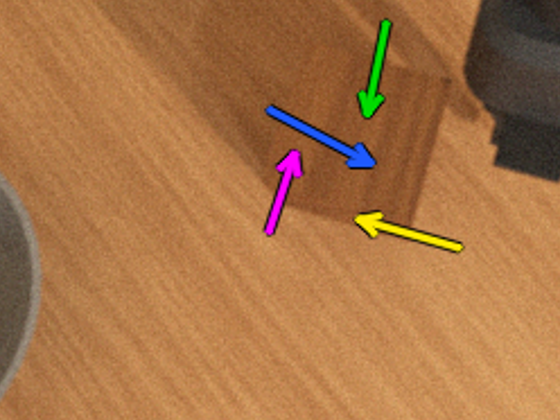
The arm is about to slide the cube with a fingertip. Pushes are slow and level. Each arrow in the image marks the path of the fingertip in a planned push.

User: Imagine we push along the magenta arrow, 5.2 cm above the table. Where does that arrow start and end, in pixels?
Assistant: From (269, 231) to (294, 154)

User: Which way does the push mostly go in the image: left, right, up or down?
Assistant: up

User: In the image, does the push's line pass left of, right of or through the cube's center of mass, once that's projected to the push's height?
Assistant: Left of it

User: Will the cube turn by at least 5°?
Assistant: Yes.
